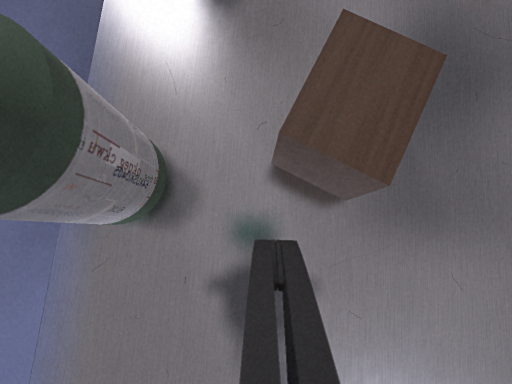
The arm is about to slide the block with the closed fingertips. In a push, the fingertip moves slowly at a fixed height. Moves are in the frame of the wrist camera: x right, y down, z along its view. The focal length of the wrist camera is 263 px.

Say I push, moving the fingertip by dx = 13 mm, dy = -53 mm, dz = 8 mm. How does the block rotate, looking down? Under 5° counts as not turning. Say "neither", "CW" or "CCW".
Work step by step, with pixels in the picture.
The push goes from (275, 243) to (299, 132).
In the picture, it goes mostly up.
The center of mass is at (344, 118). Projected to the push's height, it's at (357, 102).
The push's line passes left of the center of mass.
Pushing up, left of the center of mass, turns it clockwise.
Answer: CW
